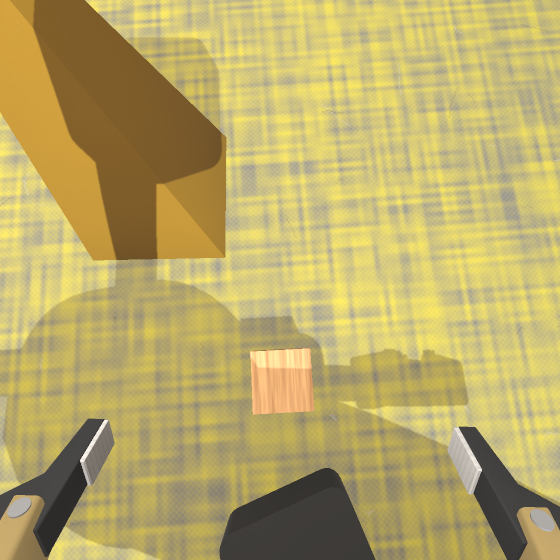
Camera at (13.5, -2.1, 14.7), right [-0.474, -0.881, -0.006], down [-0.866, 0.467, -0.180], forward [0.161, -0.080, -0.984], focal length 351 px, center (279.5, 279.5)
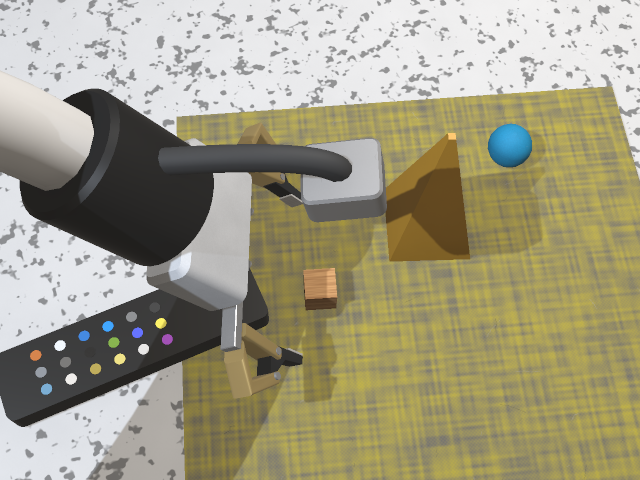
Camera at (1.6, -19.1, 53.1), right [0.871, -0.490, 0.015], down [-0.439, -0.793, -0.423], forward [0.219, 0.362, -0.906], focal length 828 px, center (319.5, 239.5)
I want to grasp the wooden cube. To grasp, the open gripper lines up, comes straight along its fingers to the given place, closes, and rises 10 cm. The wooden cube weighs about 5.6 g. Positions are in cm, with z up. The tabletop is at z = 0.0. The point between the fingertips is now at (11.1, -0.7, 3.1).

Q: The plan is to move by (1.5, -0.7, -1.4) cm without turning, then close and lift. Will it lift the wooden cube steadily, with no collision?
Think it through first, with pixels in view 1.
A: Open fingertips: (132, 373) and (425, 379)
Their height above the table: 1.7 cm
Way in: clear.
The fingers overlap it by 0.9 cm from their tips.
Width at the pads: 2.1 cm
Once gripped, the pads press on it head-on.
Weight: about 5.6 g
Center of mass: (281, 378)
The pads can hold that.
Answer: Yes.
